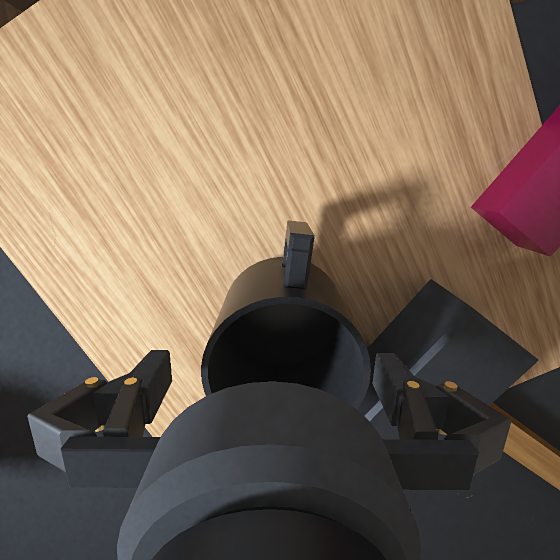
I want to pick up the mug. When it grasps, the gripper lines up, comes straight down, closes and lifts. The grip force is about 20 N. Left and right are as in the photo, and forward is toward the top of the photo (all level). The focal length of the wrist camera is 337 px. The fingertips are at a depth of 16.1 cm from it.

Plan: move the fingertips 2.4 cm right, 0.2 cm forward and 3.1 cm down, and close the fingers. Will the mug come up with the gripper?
No.

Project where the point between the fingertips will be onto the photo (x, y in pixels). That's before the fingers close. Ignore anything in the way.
(316, 334)

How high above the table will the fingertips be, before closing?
5.4 cm

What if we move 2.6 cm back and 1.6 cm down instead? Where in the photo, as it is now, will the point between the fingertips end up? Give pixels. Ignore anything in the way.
(273, 392)

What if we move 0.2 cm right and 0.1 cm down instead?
(277, 366)

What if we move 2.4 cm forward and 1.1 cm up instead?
(273, 333)

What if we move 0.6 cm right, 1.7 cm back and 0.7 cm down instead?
(284, 388)

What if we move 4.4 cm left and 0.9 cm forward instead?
(179, 351)

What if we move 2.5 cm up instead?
(272, 401)

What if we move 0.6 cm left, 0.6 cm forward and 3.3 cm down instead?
(263, 326)

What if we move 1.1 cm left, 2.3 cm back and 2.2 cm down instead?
(254, 381)
